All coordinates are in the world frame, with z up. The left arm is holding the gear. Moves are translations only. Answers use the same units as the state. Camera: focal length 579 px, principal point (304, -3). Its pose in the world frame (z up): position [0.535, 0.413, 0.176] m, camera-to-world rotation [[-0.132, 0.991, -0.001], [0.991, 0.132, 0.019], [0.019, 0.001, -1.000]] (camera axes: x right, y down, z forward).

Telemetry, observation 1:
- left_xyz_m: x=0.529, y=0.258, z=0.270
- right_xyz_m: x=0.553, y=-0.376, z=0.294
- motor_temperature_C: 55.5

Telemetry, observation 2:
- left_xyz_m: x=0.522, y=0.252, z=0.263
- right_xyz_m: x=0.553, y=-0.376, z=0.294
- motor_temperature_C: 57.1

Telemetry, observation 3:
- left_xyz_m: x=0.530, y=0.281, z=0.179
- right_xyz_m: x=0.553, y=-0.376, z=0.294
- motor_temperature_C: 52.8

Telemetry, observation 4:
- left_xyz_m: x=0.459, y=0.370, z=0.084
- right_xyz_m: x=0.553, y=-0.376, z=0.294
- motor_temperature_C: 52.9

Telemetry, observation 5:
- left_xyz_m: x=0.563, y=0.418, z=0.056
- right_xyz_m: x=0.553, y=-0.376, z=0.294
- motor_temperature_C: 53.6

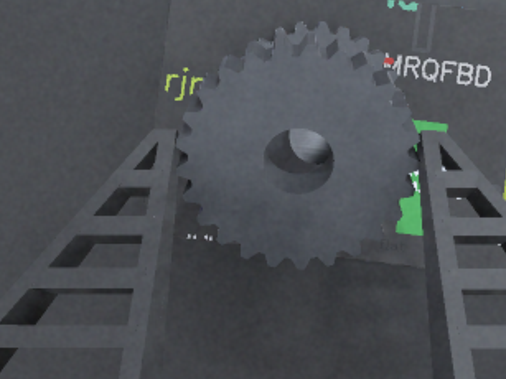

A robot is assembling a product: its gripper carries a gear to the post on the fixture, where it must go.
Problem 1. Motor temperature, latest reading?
53.6 C
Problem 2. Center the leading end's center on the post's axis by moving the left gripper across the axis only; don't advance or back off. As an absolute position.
x=0.562, y=0.422, z=0.056
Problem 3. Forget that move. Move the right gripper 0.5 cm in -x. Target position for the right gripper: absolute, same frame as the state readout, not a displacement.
x=0.548, y=-0.376, z=0.294
